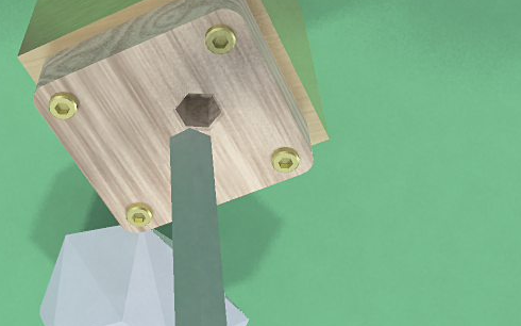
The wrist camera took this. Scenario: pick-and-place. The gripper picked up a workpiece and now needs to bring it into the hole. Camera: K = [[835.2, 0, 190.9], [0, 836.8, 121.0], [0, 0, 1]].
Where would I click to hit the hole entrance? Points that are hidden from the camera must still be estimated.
[198, 111]
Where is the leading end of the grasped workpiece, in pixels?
[190, 143]
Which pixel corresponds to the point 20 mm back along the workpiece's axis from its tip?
[194, 224]
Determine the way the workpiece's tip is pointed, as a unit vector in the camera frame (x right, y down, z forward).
[-0.04, -0.65, 0.76]
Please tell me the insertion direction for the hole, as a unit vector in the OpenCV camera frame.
[0.01, -0.57, 0.82]
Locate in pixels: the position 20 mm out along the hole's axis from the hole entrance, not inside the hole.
[198, 174]
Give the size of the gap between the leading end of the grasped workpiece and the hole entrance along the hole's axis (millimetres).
15.8
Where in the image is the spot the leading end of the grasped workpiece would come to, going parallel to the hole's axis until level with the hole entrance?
[191, 96]
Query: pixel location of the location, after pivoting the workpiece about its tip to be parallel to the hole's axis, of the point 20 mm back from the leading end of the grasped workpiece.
[188, 216]
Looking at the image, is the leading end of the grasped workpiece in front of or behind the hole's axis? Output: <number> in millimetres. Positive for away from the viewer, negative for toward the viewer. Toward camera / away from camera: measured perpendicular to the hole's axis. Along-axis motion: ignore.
-3.7
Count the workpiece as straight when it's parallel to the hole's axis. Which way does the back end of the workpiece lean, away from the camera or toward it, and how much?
Away from the camera, 6 degrees.
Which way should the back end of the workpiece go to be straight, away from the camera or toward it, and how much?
Toward the camera, 6 degrees.
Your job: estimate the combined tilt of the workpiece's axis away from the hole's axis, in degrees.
6
